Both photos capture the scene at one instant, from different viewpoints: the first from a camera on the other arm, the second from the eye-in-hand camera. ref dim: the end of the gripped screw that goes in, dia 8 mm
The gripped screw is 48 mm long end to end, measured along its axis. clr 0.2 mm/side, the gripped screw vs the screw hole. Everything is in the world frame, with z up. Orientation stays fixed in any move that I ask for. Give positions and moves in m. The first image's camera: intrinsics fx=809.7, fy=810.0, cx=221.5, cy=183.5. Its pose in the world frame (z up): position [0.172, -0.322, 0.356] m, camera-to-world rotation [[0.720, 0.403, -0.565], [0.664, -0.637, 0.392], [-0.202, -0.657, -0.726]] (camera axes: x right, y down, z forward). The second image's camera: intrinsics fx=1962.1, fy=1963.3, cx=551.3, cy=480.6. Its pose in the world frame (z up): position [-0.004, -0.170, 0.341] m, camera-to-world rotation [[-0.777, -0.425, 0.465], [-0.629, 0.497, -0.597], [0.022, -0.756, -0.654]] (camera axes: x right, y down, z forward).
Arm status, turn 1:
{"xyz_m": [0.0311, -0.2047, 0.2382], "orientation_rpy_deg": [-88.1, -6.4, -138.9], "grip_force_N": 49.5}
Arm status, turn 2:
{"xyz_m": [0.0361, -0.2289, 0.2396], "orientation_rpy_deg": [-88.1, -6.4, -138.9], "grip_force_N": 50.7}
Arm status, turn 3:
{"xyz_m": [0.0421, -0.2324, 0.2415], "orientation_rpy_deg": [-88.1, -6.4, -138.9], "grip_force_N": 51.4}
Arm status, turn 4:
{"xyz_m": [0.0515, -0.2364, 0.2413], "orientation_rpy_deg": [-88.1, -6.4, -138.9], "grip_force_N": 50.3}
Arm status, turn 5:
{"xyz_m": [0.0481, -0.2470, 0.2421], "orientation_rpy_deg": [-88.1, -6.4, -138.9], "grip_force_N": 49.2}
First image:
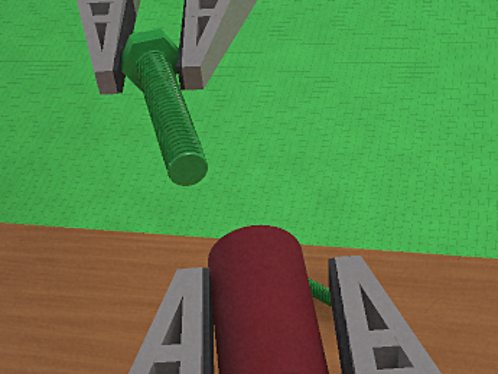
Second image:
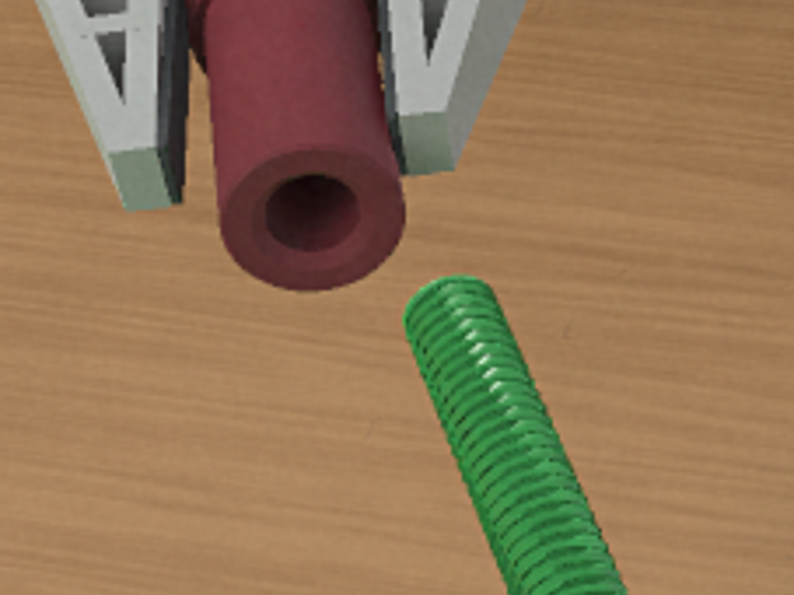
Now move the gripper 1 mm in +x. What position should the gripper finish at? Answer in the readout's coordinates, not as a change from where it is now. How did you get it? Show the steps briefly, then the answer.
Now at [0.0481, -0.2470, 0.2421]
Move by [0.0010, 0.0000, 0.0000]
x: 0.0481 + 0.0010 = 0.0491
y: -0.2470 + 0.0000 = -0.2470
z: 0.2421 + 0.0000 = 0.2421
=> [0.0491, -0.2470, 0.2421]
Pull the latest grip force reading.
49.2 N
